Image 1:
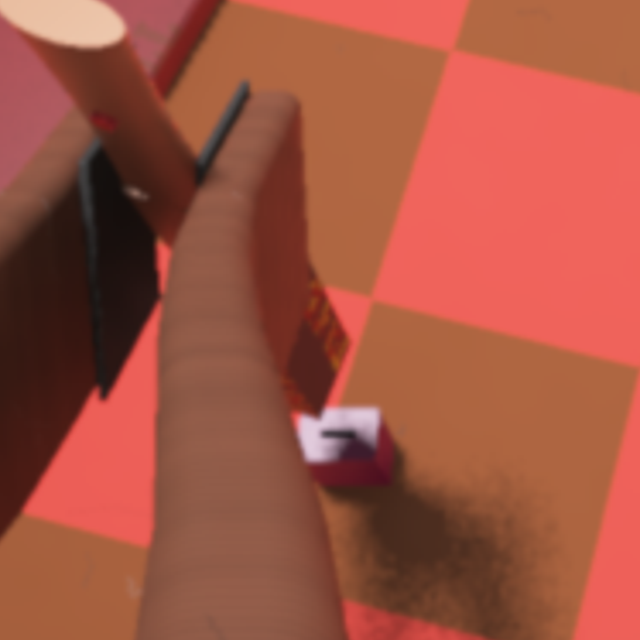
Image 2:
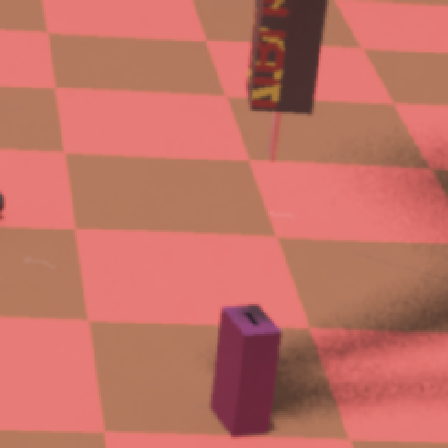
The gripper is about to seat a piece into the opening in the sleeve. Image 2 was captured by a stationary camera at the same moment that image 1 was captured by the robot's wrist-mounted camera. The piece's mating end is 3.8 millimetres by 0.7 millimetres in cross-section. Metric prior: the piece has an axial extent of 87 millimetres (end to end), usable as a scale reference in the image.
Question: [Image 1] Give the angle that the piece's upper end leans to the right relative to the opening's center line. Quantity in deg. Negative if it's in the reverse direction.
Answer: 0
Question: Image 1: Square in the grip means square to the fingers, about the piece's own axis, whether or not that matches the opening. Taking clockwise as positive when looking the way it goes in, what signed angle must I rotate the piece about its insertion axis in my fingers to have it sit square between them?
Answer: -18°
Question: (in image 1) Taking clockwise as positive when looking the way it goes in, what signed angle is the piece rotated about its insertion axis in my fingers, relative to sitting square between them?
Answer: 18°
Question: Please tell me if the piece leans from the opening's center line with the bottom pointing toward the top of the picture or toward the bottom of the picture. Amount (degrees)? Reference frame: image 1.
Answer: 0 degrees
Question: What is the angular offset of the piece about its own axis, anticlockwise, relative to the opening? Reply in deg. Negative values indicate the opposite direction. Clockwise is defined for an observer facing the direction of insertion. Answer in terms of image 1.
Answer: -18
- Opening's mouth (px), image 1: (337, 434)
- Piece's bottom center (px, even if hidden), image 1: (305, 385)
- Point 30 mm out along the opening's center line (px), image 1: (293, 368)
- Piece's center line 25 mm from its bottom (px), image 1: (260, 317)
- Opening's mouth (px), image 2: (251, 319)
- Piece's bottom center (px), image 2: (271, 156)
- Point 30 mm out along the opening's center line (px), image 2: (278, 104)
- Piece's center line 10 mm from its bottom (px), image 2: (281, 81)
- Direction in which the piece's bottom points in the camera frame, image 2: [-0.07, 0.86, 0.50]
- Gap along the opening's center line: 23.0 mm
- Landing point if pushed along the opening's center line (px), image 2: (251, 319)
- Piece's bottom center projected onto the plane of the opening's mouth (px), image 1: (337, 434)
